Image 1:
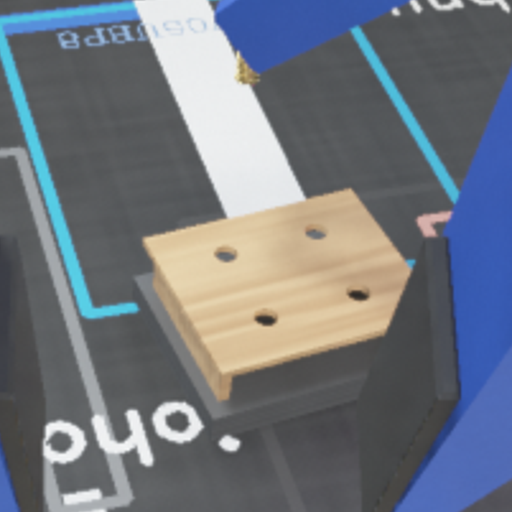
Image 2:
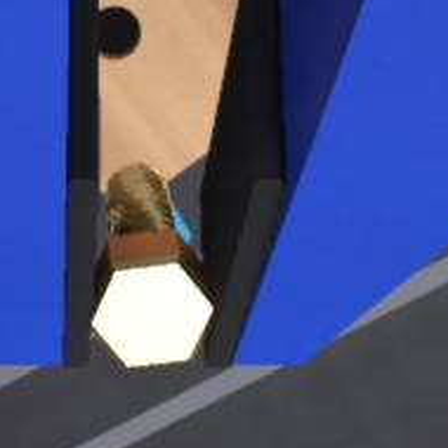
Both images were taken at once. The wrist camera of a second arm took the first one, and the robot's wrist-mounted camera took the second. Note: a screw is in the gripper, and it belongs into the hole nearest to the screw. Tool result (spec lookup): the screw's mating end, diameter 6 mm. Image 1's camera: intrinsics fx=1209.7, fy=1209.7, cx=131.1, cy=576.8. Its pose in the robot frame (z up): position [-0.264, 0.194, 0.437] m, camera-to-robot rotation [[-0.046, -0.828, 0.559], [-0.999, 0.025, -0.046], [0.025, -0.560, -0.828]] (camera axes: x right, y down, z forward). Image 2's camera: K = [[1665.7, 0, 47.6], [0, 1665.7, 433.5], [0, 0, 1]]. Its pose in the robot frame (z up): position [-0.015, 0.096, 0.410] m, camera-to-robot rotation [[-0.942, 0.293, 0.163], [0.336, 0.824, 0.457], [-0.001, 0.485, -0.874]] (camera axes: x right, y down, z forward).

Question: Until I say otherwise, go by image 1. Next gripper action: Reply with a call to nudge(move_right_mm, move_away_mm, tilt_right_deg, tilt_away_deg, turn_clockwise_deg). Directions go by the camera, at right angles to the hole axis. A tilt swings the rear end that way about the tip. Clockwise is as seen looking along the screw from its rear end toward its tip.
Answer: nudge(-0.1, 0.3, 0, 0, 0)
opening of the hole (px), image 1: (226, 254)
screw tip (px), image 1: (246, 79)
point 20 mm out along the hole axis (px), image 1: (232, 194)
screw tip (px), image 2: (136, 192)
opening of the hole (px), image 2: (114, 33)
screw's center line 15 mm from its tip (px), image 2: (144, 256)
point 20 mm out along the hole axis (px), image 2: (120, 83)
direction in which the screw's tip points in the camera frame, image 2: [0.00, -0.49, 0.87]
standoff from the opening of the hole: 54 mm
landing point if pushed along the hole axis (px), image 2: (116, 32)
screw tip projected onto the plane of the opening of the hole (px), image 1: (226, 254)
